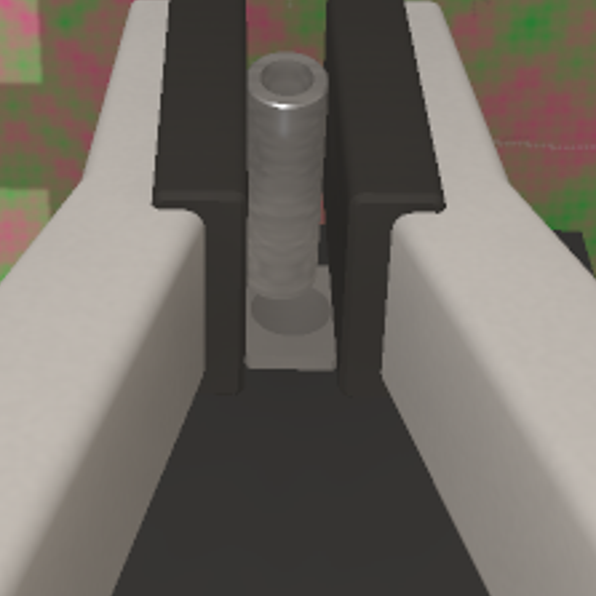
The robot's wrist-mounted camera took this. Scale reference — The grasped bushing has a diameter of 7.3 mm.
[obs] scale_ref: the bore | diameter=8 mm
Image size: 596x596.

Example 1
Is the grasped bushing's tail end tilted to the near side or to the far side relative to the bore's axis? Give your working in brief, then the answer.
If it were straight, the grasped bushing would be seen about 52° from end-on
It's seen about 41° from end-on
Its tail end leans 52 - 41 = 11° to the near side, so its tip points to the far side
Answer: Near side
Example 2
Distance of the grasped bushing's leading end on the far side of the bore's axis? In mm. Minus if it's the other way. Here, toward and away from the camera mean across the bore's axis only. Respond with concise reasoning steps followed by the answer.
Tip at (279, 270), bore at (290, 308)
Gap along the axis ≈ 4.3 mm
Pushed straight in, it lands at (278, 304)
Its miss has a component of 3.6 px to the far side
Scale that way ≈ 6.59 px/mm
Offset = 3.6 / 6.59 = 0.5 mm
Answer: 0.5
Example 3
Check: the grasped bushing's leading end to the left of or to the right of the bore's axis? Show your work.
Tip at (279, 270), bore at (290, 308)
Gap along the axis ≈ 4.3 mm
Pushed straight in, it lands at (278, 304)
Its miss has a component of 12.5 px left
Scale that way ≈ 10.09 px/mm
Offset = 12.5 / 10.09 = 1.2 mm
Answer: Left
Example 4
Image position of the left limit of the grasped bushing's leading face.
(242, 268)
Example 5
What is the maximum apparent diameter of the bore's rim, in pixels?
80 px
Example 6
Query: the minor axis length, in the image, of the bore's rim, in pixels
52 px
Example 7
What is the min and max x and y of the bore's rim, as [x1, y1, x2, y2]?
[251, 283, 330, 335]
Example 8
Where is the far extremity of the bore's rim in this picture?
(291, 283)
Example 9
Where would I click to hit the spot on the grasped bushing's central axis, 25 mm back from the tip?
(287, 81)
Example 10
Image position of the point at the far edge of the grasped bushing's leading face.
(280, 242)
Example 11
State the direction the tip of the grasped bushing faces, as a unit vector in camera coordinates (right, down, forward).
[0.00, 0.78, 0.63]
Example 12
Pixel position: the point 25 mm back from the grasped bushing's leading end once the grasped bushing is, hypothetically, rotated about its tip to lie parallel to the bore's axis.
(286, 50)
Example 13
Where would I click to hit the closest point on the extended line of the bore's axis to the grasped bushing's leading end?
(292, 274)
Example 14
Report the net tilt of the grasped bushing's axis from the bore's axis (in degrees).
11°
